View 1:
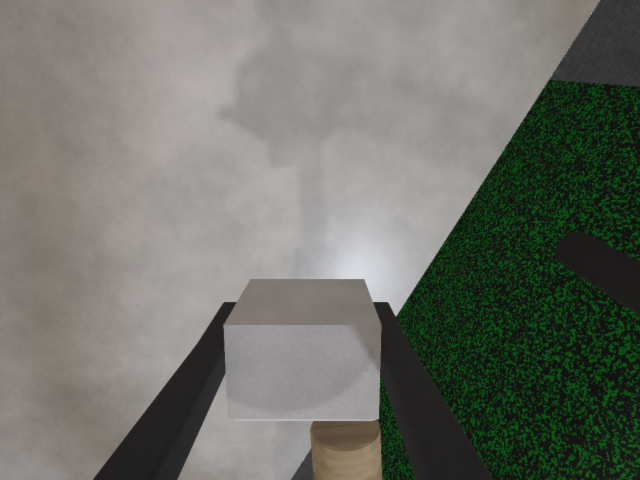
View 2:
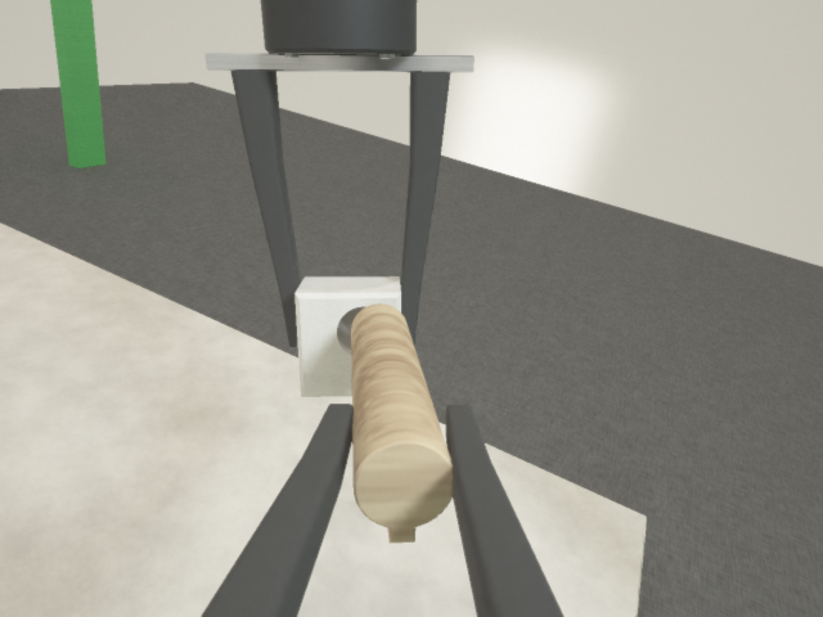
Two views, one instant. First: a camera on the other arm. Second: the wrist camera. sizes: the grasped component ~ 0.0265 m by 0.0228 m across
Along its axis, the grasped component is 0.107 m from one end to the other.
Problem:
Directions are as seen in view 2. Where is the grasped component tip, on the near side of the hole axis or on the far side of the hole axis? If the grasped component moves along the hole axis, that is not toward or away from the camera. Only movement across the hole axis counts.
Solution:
Near side
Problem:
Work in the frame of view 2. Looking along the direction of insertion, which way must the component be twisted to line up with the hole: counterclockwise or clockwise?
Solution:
counterclockwise
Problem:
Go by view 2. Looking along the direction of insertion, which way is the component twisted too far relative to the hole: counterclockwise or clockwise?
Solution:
clockwise
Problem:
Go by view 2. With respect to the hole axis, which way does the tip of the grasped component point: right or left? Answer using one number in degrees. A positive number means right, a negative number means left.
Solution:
-3.7
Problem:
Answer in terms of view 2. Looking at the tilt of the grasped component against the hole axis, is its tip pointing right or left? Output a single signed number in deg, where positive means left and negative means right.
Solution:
3.7
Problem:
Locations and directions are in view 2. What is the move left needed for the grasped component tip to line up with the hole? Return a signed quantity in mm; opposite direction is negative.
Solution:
6
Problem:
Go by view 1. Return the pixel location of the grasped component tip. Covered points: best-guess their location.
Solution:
(344, 426)
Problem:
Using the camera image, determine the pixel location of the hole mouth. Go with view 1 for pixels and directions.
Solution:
(324, 393)
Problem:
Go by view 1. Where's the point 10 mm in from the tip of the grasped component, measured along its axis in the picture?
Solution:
(346, 453)
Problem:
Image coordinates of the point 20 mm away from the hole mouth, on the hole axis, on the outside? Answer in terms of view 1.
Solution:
(324, 447)
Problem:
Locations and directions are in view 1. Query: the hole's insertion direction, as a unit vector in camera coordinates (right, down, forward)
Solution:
[0.00, -0.98, -0.18]
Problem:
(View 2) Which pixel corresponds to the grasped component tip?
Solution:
(379, 330)
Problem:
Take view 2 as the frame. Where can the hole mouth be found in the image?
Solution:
(364, 332)
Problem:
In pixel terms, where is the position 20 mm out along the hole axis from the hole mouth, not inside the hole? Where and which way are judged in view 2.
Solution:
(362, 349)
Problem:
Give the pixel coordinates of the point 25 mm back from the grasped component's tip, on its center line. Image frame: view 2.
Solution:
(383, 352)
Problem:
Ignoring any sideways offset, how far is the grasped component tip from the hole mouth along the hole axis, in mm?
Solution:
9 mm
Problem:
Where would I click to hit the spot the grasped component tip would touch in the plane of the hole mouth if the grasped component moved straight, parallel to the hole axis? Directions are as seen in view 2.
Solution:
(379, 323)
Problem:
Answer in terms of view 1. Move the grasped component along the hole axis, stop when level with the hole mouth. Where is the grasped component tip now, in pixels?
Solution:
(345, 400)
